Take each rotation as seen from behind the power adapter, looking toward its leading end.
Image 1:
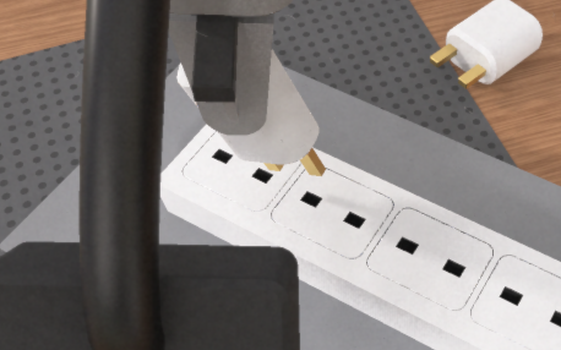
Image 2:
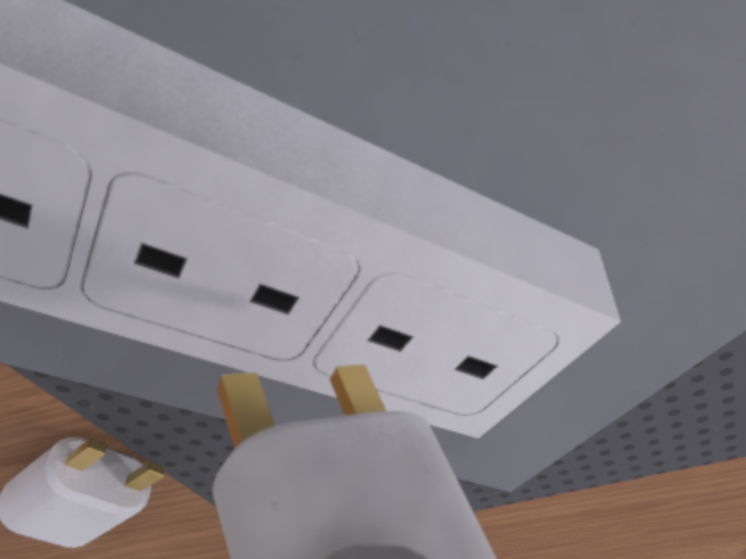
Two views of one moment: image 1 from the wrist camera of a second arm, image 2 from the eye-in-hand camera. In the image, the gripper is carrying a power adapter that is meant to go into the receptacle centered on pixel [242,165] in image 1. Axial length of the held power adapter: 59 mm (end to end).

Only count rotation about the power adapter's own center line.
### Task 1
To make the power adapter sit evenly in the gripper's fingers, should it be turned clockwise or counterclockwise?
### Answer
counterclockwise
